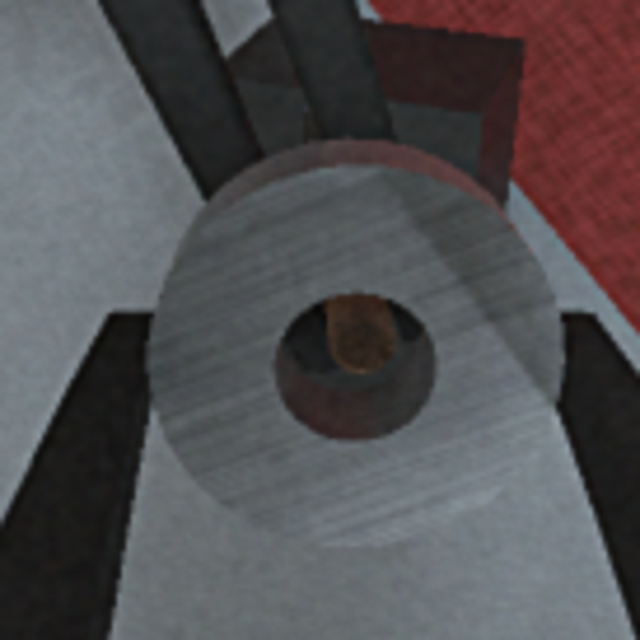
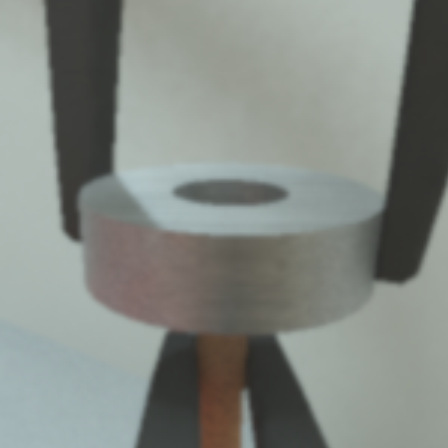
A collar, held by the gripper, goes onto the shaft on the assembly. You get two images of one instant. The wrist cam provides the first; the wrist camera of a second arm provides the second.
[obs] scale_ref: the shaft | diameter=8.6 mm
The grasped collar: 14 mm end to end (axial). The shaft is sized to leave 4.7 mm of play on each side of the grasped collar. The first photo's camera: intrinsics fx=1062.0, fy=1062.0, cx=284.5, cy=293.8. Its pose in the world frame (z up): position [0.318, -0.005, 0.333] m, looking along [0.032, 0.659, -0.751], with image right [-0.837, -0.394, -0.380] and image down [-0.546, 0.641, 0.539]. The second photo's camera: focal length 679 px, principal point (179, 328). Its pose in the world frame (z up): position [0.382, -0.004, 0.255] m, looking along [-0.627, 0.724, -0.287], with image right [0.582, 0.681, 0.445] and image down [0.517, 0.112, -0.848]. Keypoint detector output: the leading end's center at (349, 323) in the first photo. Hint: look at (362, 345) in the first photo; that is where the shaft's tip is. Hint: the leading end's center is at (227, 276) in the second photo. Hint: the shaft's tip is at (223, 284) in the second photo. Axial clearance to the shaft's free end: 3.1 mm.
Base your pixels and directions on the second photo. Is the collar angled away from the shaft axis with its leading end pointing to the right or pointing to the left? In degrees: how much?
0°
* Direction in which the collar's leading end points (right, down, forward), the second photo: [0.00, 0.91, 0.41]
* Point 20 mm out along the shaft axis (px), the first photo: (374, 415)
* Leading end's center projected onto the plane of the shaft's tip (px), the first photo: (347, 314)

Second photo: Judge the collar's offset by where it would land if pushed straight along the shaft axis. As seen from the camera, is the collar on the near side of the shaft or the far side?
near
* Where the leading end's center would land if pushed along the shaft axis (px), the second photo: (226, 294)
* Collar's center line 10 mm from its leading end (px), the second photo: (229, 216)
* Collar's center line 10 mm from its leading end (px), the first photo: (353, 355)
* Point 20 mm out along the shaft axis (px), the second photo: (227, 165)
